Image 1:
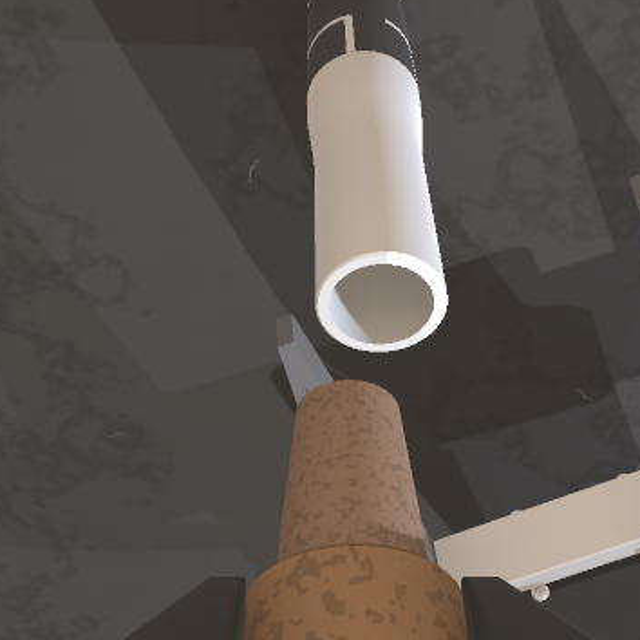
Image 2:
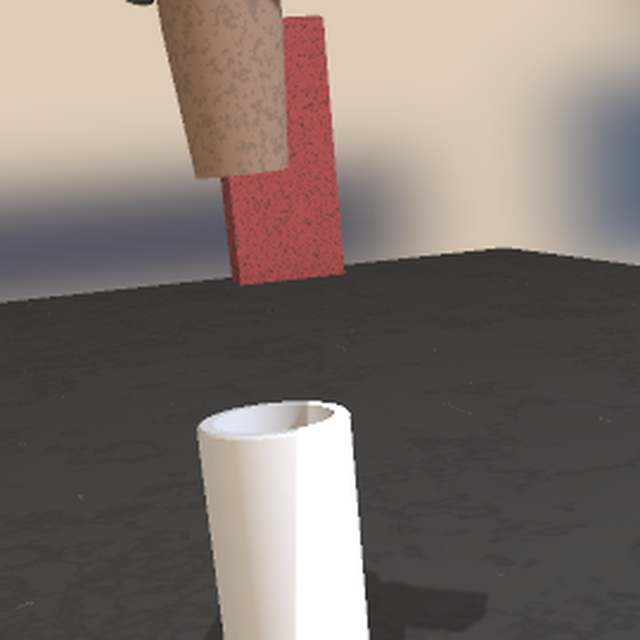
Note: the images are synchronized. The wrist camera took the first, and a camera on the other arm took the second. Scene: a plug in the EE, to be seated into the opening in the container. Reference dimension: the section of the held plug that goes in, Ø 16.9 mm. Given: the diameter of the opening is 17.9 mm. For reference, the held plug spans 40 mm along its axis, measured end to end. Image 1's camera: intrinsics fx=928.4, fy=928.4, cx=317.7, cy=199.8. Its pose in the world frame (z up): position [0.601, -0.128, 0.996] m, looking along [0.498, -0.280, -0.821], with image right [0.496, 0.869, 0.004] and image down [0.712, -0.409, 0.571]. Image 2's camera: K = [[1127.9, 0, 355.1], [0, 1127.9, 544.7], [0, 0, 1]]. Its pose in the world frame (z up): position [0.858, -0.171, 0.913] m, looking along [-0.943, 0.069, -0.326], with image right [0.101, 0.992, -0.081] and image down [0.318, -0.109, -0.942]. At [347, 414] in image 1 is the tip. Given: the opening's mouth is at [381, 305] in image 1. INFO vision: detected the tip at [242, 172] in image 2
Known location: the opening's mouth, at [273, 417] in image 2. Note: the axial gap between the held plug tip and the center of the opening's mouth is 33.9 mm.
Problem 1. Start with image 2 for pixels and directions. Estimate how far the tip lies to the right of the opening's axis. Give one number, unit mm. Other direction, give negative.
-0.7

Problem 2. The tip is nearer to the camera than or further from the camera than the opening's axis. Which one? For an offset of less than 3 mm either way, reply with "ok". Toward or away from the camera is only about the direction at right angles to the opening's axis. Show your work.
Image 2: tip at [242, 172], opening at [273, 417]
Image 1: tip at [347, 414], opening at [381, 305]
Let g be the gap along the axis, d the offset away from image 2's camera, and s the offset to the right in image 2
s ≈ -0.7 mm
In image 2 it looks 35.9 mm out along the axis: 0.98 g + 0.21 d = 35.9
In image 1 it looks 13.9 mm out along the axis: 0.66 g - 0.69 d - 0.29 s = 13.9
Solving: g = 33.9 mm, d = 12.6 mm
So: Further

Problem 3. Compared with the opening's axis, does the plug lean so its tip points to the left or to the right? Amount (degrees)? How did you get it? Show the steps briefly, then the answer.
Tip at [242, 172]
20 mm back along its center line: [222, 23]
If it were straight, that would be at [225, 23]
The difference has a component of 3.8 px to the left
At about 7.15 px/mm, that's 3.8 / 7.15 = 0.5 mm
Its rear end leans asin(0.5 / 20) = 1° that way, so its tip points to the right
So: 1° right

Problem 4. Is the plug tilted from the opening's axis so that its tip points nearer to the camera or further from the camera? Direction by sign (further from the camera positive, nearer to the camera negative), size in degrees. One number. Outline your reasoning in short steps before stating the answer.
If it were straight, the plug would be seen about 90° from end-on
It's seen about 87° from end-on
Its rear end leans 90 - 87 = 3° nearer to the camera, so its tip points further from the camera
So: +3
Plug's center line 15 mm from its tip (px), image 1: [351, 515]
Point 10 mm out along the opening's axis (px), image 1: [385, 347]
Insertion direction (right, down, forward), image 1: [0.00, -0.57, 0.82]
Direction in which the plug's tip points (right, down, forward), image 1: [0.00, -0.61, 0.79]
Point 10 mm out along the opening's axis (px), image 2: [265, 349]
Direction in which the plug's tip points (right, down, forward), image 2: [0.10, 0.93, 0.36]
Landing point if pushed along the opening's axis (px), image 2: [266, 400]
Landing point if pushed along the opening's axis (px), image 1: [341, 254]
